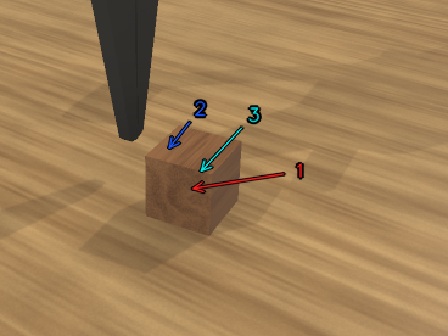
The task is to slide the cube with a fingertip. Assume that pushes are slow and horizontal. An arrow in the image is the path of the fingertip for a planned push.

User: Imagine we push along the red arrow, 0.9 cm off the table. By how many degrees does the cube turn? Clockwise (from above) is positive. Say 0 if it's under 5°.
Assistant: 0
